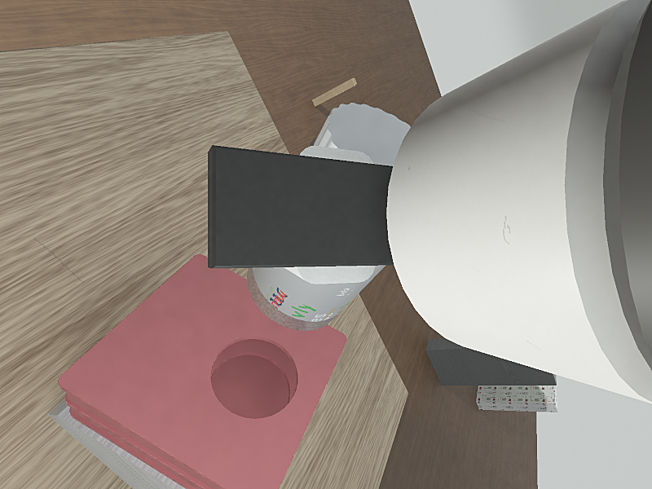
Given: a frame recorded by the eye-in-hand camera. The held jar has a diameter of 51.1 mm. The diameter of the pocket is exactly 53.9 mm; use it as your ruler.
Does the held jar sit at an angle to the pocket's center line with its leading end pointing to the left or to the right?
left

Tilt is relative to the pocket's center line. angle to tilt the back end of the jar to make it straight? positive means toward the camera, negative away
-4°

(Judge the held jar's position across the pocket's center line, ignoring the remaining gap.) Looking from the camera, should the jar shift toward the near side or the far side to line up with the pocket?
Near side

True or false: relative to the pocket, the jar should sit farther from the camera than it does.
False
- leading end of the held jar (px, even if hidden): [295, 285]
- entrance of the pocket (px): [255, 374]
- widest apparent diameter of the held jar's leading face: 93 px
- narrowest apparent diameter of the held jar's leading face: 73 px
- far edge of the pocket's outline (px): [269, 339]
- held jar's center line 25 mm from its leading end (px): [314, 258]
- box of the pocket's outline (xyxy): [210, 336, 297, 418]
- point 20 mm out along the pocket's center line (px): [261, 358]
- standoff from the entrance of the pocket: 76.9 mm
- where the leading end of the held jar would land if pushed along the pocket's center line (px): [266, 359]
